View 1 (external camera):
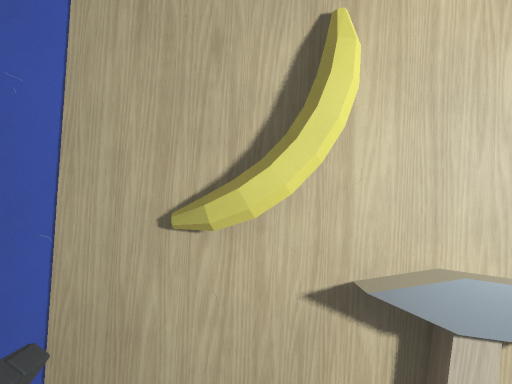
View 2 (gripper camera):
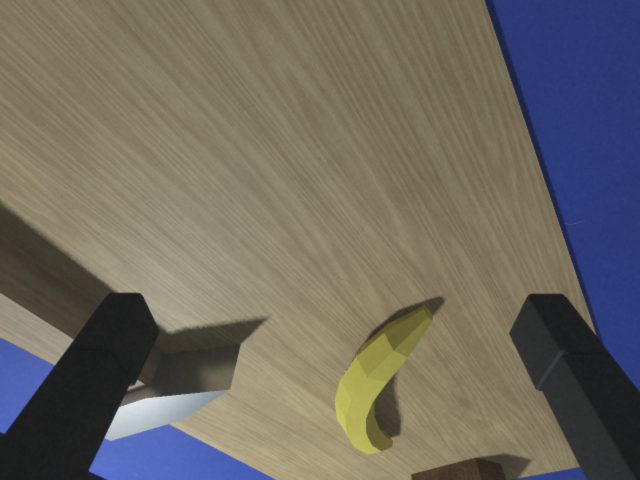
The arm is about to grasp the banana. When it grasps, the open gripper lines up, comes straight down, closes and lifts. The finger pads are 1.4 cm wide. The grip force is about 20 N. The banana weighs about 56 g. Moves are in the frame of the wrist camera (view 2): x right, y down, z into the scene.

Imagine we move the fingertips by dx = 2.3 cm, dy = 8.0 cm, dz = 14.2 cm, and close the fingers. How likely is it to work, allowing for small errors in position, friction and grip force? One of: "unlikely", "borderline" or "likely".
likely

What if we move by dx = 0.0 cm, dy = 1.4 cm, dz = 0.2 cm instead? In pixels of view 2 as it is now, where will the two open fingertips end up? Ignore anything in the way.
[156, 361] and [512, 364]

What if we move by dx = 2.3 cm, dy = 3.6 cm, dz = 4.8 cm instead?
[263, 376] and [508, 378]
